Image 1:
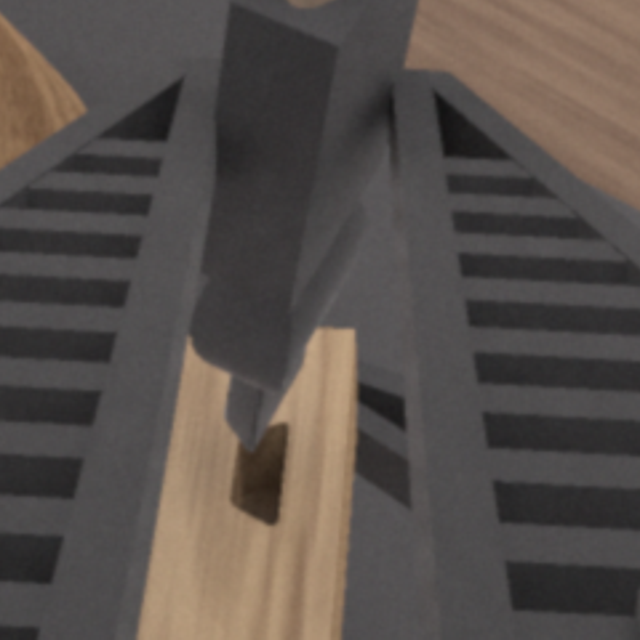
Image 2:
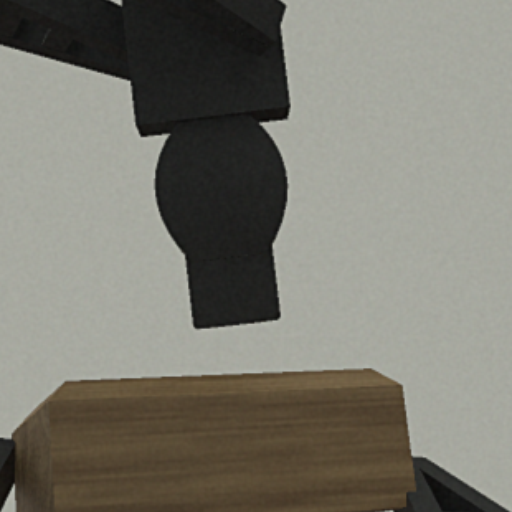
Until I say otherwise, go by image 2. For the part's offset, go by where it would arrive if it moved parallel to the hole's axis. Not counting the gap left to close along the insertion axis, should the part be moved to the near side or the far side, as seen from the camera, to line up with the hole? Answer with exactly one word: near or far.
near
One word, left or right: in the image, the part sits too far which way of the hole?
right
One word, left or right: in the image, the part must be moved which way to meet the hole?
left
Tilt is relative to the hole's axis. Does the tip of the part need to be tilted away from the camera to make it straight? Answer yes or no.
no
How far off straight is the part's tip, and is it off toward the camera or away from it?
10°, away from the camera
